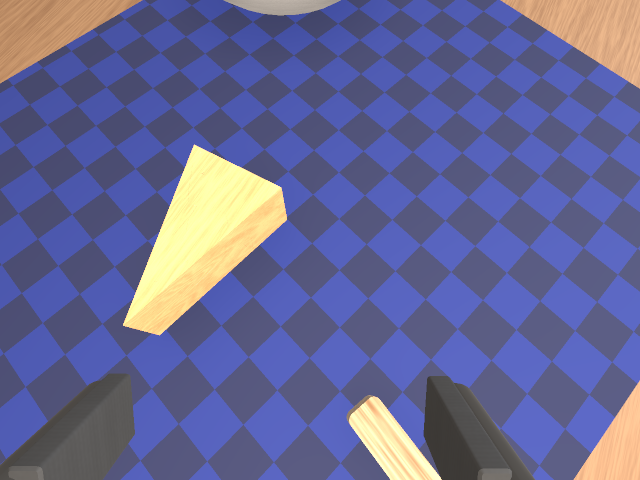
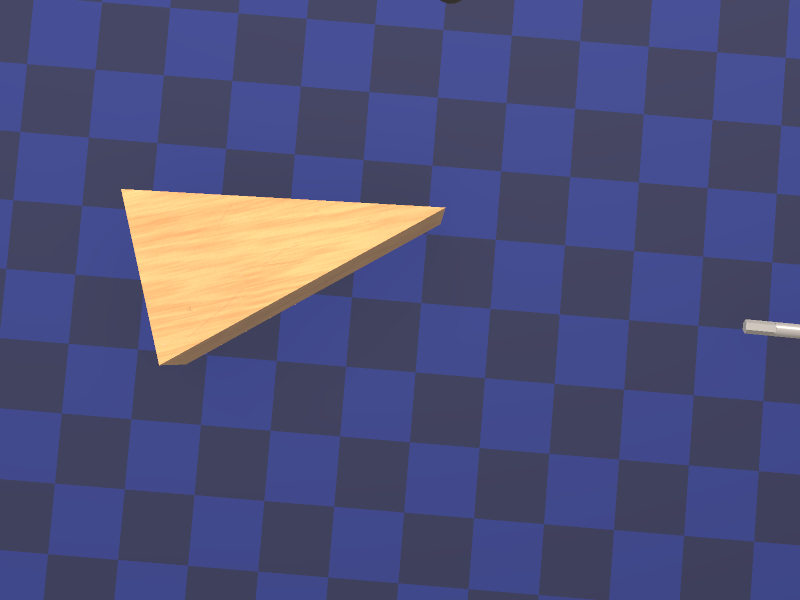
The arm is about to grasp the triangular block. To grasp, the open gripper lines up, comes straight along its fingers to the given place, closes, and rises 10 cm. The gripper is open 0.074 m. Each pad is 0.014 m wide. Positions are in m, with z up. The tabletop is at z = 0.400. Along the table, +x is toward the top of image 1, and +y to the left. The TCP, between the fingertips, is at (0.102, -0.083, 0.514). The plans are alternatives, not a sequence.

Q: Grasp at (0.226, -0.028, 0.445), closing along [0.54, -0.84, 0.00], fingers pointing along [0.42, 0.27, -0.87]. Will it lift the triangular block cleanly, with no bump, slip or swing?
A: No.

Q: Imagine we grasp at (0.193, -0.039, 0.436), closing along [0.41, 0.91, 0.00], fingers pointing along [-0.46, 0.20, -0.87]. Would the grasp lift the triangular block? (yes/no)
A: yes

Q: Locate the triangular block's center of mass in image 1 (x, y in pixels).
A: (213, 228)
